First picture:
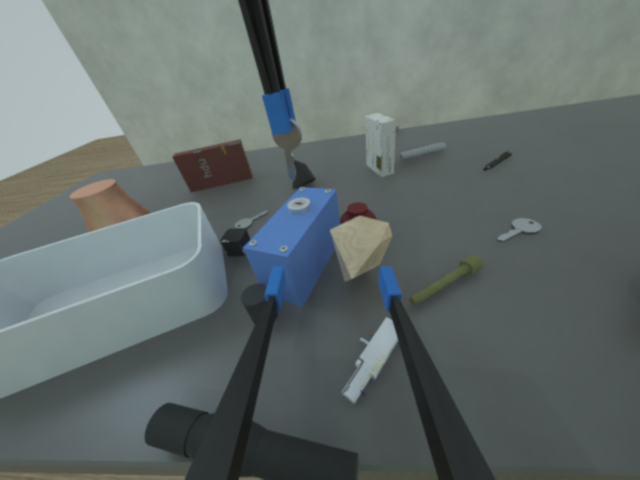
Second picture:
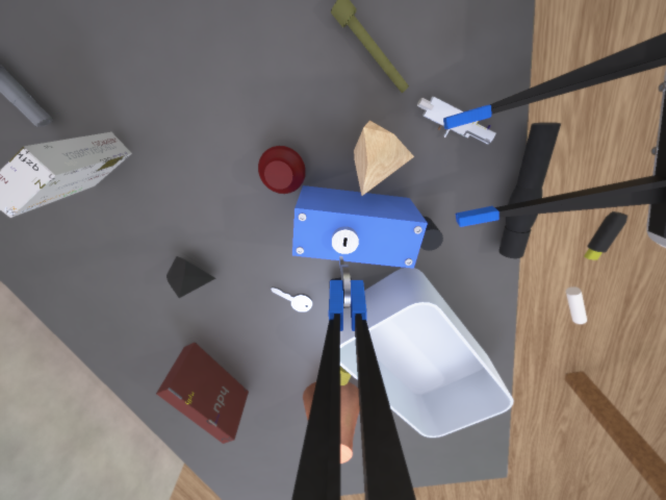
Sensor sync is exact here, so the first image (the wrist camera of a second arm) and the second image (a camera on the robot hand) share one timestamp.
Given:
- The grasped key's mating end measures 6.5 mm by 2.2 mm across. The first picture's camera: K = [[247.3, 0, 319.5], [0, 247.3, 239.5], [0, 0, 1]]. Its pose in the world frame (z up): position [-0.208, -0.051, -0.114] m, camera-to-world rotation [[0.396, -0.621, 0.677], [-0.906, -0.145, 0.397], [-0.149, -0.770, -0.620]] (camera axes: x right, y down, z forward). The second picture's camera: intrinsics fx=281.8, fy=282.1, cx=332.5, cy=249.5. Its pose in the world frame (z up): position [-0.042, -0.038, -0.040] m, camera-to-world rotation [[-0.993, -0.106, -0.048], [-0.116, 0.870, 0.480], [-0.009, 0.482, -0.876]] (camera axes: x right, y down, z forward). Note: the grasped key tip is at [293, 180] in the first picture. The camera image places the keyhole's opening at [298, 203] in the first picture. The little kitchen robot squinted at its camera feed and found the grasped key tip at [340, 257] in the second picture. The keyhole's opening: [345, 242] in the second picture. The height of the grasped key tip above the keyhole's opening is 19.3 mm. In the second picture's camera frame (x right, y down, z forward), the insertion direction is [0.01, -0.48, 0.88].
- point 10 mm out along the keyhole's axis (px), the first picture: [296, 192]
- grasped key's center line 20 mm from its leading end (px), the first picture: [289, 155]
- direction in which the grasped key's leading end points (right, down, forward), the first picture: [0.06, 0.72, 0.69]
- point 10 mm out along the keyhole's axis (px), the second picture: [345, 249]
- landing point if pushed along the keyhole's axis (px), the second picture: [340, 243]
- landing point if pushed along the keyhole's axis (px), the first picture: [298, 201]

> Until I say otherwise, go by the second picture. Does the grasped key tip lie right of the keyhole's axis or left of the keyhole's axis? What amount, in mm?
3.4 mm left

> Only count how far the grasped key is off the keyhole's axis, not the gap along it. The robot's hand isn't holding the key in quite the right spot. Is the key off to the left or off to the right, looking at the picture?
It's off to the left.

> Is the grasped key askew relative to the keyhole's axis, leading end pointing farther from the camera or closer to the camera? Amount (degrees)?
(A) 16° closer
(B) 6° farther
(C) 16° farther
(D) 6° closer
B

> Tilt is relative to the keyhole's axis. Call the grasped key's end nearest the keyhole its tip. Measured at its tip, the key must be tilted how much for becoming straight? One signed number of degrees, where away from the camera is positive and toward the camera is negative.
-6°

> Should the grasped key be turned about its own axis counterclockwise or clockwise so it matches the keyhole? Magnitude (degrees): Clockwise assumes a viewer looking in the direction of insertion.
Hard to tell from this view: probably between 27° clockwise and 3° counterclockwise. A closer look or another angle would help.

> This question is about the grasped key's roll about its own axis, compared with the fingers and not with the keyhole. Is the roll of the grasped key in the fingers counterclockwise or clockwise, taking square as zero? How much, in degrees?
Unclear from this view: somewhere between 18° clockwise and 11° counterclockwise. I'd look again from closer, or from another side.

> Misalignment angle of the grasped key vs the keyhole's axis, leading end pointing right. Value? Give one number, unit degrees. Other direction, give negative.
-4
